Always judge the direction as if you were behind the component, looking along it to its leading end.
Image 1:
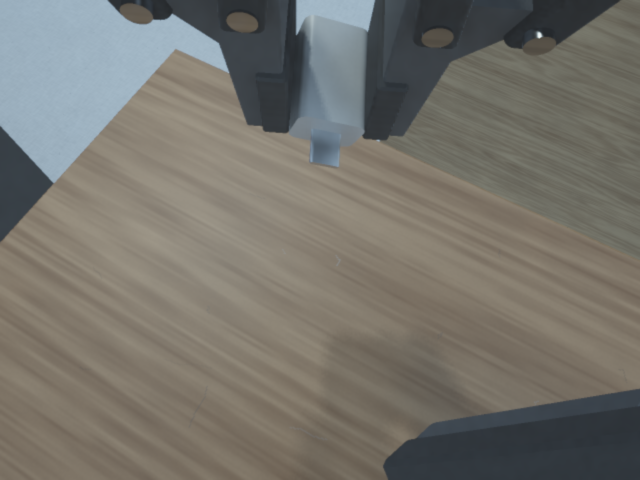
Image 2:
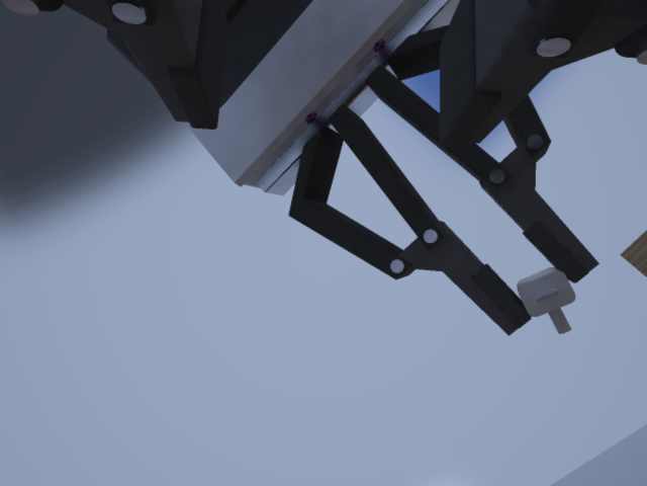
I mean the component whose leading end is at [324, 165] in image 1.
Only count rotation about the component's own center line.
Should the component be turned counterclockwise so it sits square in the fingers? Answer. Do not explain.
No

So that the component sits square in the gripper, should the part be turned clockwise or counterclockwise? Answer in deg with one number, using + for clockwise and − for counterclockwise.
+16

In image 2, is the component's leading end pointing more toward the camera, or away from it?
Toward
